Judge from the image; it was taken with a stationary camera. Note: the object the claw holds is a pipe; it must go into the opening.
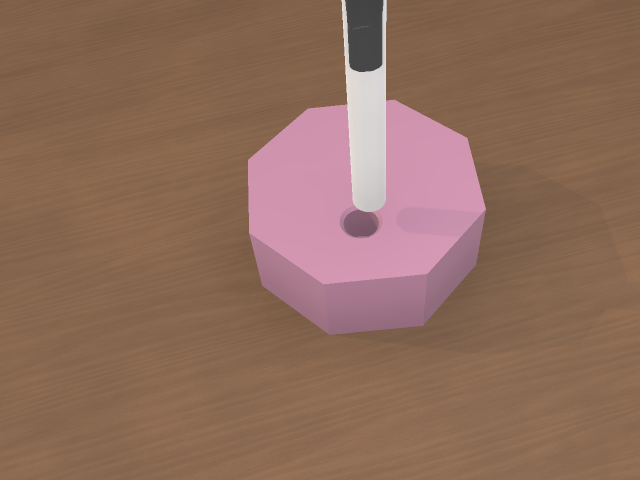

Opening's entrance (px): [361, 221]
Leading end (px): [369, 198]
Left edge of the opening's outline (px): [343, 221]
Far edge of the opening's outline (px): [360, 207]
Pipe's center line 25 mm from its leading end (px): [368, 153]
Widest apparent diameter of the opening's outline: 36 px
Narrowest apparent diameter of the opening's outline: 28 px
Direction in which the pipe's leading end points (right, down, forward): [0.07, 0.59, 0.81]
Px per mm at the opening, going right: 2.6
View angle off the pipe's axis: 39°
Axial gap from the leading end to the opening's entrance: 10.4 mm
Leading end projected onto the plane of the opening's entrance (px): [369, 215]
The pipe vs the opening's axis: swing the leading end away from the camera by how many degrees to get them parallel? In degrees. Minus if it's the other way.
0
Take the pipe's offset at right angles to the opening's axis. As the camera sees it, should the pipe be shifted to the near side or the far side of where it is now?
the near side
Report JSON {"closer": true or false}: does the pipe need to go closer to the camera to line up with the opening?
{"closer": true}
